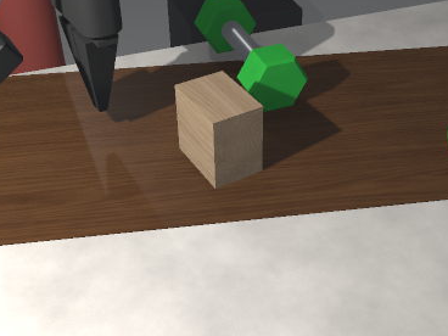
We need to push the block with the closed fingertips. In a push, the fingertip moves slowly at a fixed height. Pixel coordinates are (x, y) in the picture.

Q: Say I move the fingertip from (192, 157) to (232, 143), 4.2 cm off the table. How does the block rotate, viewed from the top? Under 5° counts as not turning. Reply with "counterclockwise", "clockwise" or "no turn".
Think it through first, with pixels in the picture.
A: In the picture, it goes mostly right.
The center of mass is at (219, 128). Projected to the push's height, it's at (218, 123).
The push's line passes below the center of mass.
Pushing right, below the center of mass, turns it counterclockwise.
Answer: counterclockwise
